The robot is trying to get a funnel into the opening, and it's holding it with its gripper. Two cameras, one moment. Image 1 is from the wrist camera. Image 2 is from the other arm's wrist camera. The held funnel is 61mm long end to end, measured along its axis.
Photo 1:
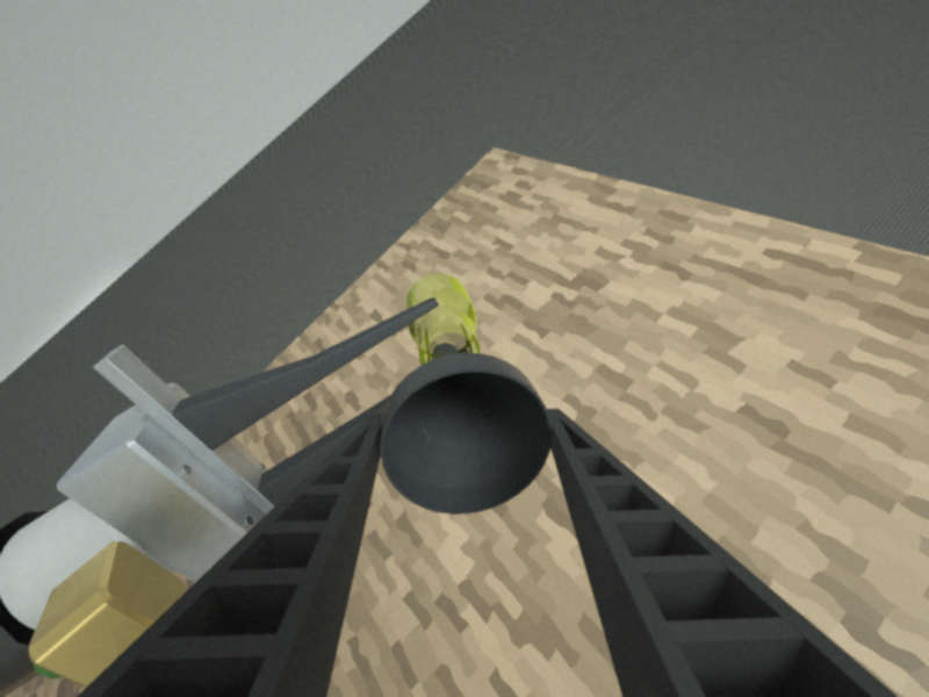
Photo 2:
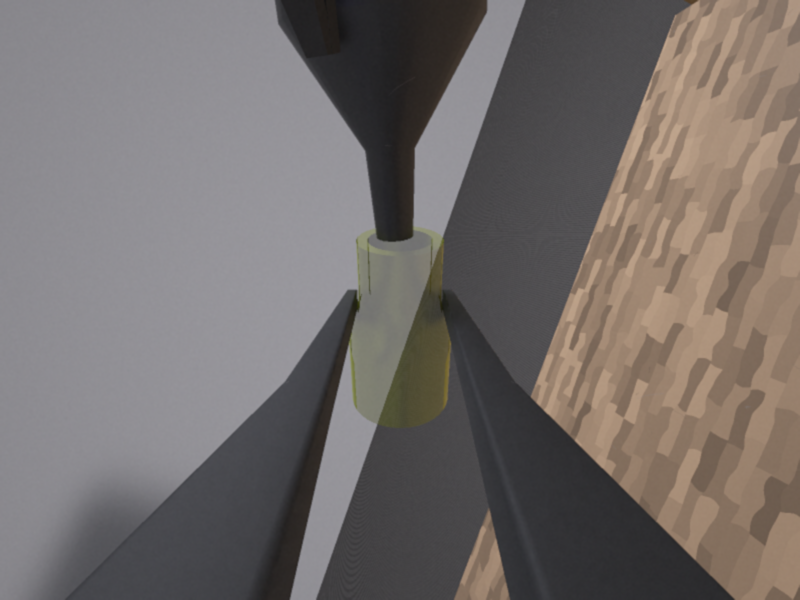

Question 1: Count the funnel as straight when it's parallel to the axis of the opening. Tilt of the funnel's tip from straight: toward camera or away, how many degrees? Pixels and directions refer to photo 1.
Away, 3°
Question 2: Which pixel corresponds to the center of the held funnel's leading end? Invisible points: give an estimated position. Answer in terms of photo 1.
[444, 354]
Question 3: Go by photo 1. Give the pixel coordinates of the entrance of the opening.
[449, 353]
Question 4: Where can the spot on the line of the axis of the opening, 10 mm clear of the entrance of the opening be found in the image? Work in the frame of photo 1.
[452, 365]
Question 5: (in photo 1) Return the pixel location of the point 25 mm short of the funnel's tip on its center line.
[452, 384]
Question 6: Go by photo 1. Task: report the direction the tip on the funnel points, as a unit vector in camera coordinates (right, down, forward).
[-0.14, -0.39, 0.91]
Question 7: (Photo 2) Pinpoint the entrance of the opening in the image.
[399, 239]
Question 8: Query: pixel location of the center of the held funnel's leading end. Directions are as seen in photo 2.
[394, 236]
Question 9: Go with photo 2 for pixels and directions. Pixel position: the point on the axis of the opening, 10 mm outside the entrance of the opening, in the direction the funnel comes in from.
[399, 204]
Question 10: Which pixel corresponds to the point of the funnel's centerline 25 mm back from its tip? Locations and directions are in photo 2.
[389, 140]
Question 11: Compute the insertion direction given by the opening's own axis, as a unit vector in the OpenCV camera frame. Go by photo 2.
[0.00, 0.89, 0.46]
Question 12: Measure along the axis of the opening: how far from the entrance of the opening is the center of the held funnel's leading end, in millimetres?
2 mm
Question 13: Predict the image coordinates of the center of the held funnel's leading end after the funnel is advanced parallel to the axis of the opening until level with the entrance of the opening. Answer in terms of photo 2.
[394, 241]
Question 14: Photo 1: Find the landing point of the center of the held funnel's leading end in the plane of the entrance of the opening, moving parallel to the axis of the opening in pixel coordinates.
[444, 353]
